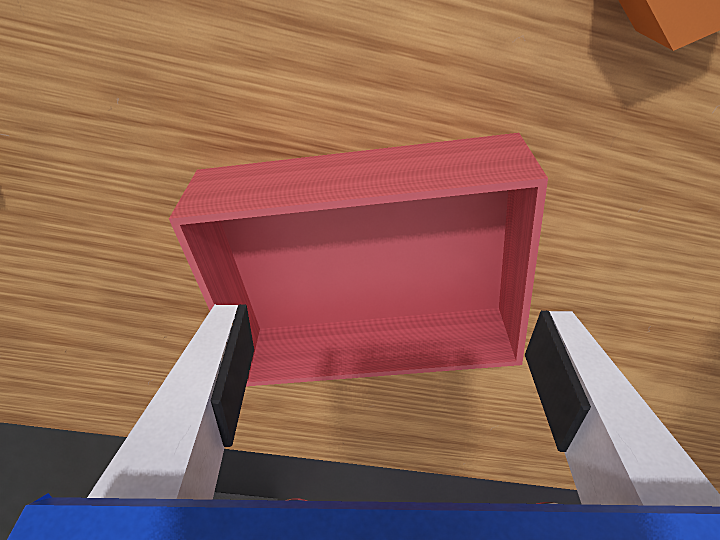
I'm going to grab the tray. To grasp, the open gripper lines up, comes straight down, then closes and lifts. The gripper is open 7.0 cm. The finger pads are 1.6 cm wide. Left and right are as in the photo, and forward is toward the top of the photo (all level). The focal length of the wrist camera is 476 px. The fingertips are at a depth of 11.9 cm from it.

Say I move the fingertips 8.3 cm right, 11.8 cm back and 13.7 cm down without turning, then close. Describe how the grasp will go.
It's held firmly, and lifts cleanly.
